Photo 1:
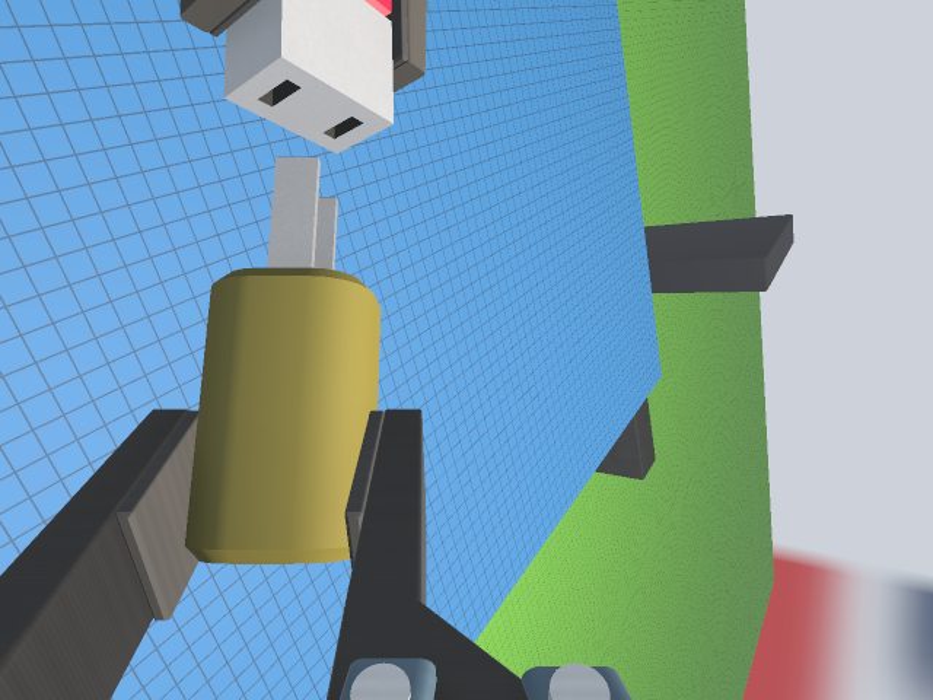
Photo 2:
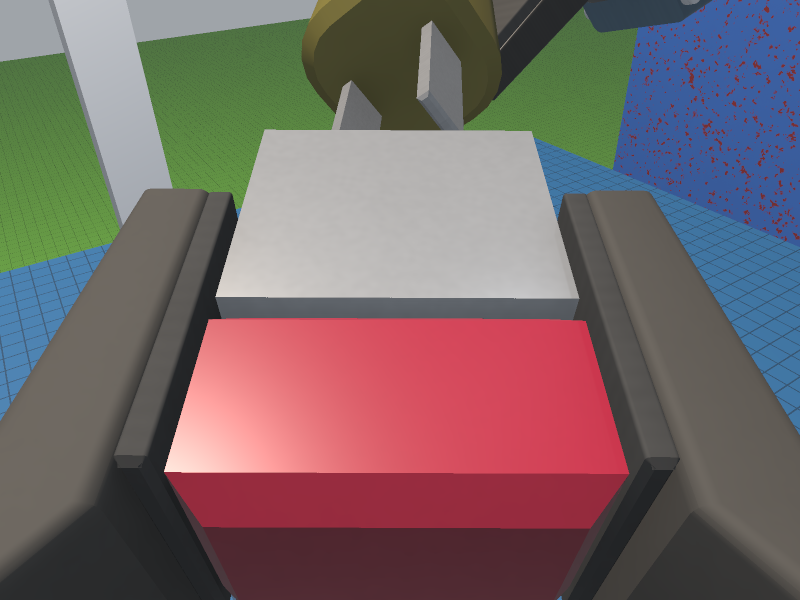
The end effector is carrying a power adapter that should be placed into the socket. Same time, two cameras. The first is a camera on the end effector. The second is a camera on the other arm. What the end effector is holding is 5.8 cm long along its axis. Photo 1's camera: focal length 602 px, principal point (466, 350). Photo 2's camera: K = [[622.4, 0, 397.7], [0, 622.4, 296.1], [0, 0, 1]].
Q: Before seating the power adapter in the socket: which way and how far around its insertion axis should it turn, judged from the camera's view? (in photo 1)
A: counterclockwise 38°
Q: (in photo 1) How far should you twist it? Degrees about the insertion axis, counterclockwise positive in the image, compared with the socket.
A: +38
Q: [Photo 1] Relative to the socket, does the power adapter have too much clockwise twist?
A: Yes.
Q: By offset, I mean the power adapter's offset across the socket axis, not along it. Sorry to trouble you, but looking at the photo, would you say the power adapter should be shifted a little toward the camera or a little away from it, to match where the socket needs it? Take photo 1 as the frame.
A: toward
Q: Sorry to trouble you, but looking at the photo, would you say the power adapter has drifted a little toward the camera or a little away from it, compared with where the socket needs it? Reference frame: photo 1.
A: away
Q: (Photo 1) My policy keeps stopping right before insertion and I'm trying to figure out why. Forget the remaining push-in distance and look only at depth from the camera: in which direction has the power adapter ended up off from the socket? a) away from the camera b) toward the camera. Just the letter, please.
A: a
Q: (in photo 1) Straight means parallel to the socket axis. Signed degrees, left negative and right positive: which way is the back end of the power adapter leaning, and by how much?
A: -3°
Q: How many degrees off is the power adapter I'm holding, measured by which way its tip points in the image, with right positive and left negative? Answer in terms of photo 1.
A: 3°
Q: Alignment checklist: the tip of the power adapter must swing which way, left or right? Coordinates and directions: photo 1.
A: left
